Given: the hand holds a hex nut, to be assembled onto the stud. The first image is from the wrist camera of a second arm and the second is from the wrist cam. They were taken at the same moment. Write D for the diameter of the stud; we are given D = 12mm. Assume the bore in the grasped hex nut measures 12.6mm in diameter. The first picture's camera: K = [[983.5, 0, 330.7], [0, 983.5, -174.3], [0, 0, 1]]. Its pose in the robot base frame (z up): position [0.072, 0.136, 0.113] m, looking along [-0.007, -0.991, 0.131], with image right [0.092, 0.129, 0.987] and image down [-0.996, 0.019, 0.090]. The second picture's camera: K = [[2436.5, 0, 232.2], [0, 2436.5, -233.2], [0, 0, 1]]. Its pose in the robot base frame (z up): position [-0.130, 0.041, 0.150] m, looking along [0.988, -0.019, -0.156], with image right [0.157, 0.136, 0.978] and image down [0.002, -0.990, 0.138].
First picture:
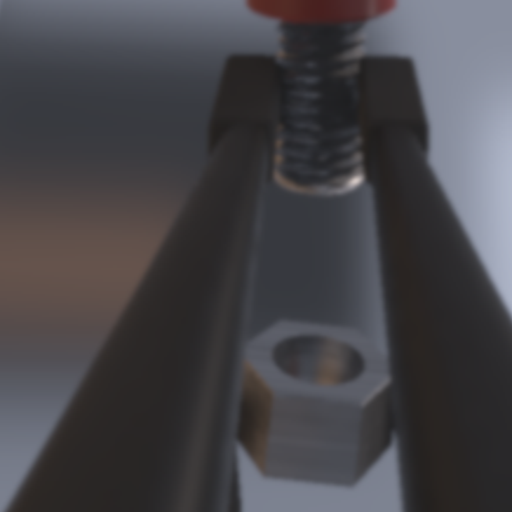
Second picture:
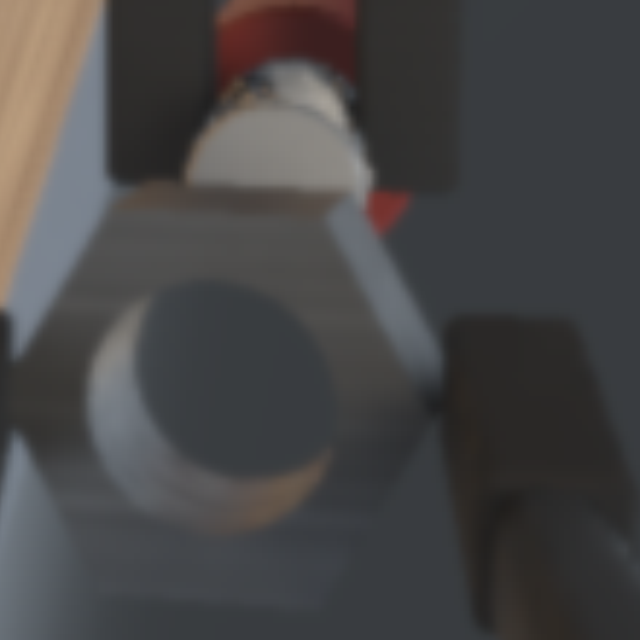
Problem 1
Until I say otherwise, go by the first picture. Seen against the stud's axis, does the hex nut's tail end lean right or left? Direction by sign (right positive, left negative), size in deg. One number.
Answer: -6.1
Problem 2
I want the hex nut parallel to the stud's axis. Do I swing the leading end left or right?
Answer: Left
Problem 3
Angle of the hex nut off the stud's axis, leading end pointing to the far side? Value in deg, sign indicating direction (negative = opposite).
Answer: 2.1
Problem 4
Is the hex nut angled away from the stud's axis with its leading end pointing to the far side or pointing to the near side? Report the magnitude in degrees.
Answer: Far side, 2.1°
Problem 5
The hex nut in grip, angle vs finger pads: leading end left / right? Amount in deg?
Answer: Right, 10.4°
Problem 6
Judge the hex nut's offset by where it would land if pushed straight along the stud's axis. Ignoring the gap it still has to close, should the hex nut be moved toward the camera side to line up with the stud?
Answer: Yes
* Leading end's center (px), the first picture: [318, 358]
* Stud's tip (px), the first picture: [319, 177]
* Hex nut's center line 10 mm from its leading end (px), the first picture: [309, 434]
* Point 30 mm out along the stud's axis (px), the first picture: [316, 409]
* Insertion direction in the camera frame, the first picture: [0.01, -1.00, -0.02]
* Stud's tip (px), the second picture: [274, 190]
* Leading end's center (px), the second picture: [247, 363]
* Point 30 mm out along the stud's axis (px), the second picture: [240, 295]
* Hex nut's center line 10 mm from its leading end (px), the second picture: [212, 405]
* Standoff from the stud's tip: 26.0 mm
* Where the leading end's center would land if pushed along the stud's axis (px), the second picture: [276, 261]
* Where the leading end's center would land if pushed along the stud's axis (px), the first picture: [320, 164]
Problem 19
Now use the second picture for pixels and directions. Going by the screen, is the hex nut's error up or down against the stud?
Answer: The error is down on the screen.
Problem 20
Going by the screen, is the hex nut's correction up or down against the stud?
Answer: The correction is up on the screen.
